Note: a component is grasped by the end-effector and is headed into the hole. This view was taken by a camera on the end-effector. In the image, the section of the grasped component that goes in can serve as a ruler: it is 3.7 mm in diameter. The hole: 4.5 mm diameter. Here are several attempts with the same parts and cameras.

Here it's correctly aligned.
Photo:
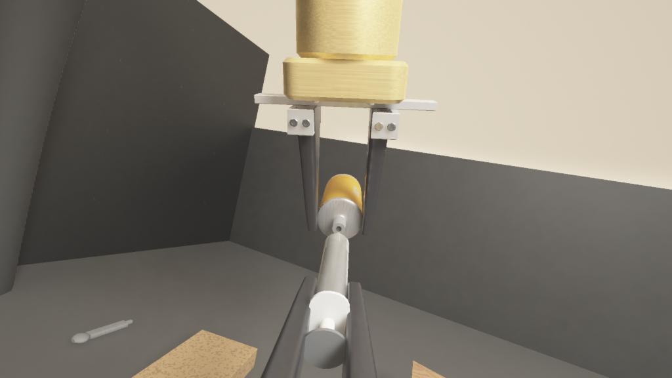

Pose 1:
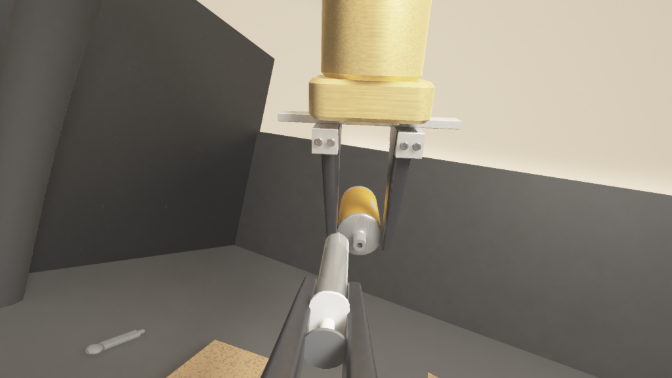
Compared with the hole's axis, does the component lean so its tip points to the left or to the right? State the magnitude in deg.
0 degrees
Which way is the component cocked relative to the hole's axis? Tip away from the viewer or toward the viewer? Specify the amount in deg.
0 degrees
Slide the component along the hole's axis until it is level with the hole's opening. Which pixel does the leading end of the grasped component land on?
[338, 230]

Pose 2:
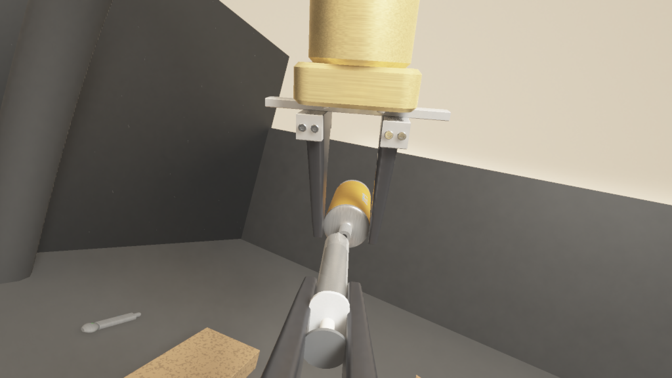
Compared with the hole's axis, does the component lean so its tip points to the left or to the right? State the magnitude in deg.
Left, 4 degrees
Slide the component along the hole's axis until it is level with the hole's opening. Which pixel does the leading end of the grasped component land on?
[338, 231]

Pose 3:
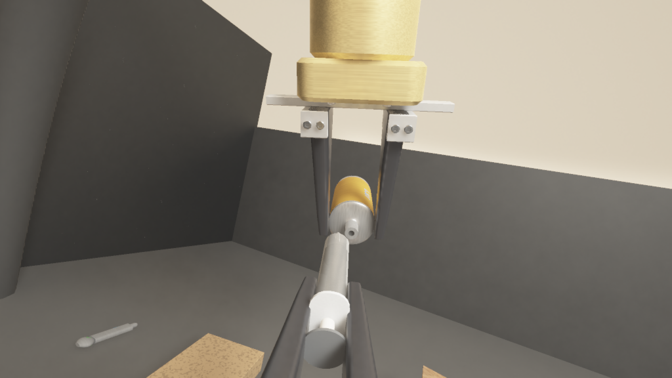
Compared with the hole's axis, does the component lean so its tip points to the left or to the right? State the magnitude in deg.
0 degrees
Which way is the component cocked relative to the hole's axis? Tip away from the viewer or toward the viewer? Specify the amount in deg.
0 degrees
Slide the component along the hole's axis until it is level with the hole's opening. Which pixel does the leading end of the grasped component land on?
[338, 232]

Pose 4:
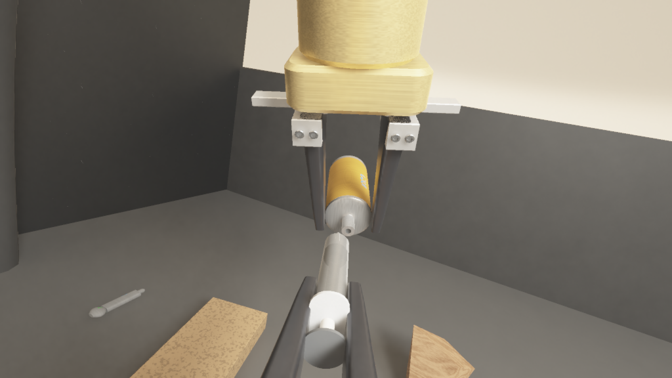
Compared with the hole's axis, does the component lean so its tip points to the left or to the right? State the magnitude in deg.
Right, 2 degrees
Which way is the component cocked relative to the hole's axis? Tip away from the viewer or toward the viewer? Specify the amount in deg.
Away, 13 degrees
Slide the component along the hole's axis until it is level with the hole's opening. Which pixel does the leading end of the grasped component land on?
[338, 231]

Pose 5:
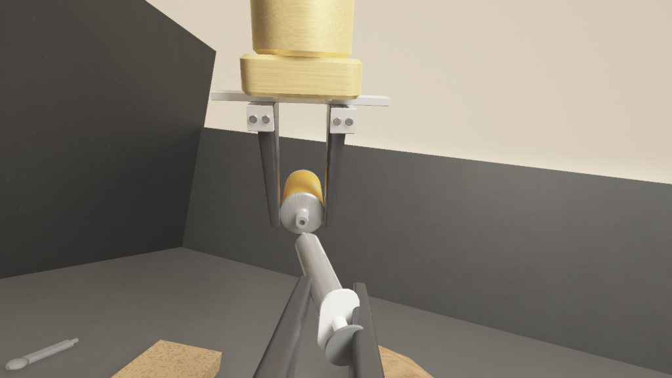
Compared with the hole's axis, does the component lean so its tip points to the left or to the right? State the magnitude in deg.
Left, 11 degrees
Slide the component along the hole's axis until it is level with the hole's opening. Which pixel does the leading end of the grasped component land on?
[303, 223]

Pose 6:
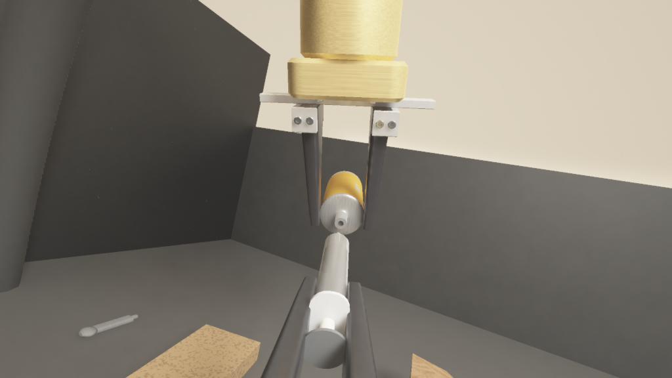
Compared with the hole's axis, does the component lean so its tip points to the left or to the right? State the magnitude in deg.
0 degrees
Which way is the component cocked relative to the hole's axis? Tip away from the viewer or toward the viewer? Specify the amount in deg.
0 degrees
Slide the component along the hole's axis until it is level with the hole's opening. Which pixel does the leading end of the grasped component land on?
[339, 224]
